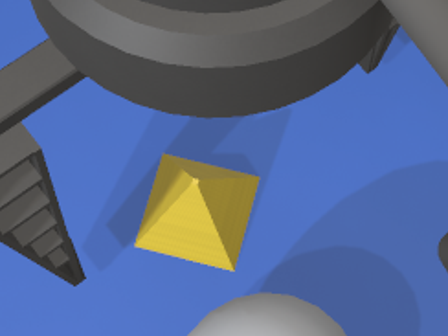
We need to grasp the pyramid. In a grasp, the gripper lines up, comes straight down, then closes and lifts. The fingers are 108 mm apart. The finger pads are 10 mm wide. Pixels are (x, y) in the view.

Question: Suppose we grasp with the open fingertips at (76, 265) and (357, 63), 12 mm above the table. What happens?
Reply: It slips out of the fingers as they lift.
